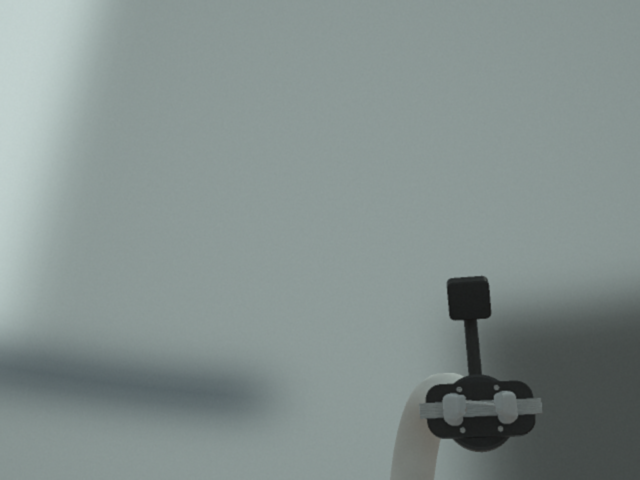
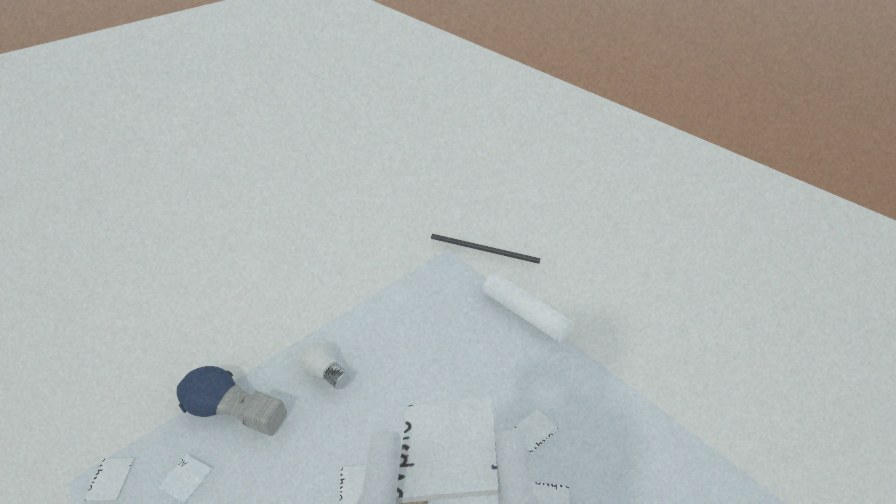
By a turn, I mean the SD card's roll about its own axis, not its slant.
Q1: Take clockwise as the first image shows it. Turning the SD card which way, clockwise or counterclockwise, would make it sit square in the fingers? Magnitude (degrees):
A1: 8° counterclockwise

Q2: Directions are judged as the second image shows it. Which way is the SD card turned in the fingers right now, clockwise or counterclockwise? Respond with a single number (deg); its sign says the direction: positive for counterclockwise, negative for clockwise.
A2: 8

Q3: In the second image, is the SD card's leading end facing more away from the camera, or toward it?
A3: Away

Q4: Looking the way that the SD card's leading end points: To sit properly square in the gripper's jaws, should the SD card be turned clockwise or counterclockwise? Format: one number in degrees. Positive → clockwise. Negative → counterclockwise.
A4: 8
